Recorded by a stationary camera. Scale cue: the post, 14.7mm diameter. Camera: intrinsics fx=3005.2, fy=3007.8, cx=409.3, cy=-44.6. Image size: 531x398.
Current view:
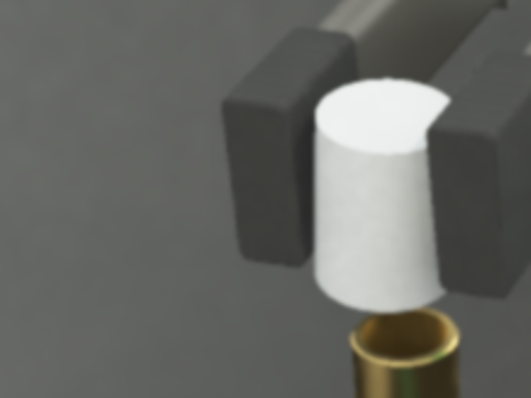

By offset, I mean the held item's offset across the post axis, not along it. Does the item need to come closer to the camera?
Yes.

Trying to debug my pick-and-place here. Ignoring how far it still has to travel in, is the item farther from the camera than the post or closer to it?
Farther

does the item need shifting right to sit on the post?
yes

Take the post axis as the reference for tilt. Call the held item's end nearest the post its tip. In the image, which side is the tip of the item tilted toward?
Left

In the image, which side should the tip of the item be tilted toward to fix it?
Right
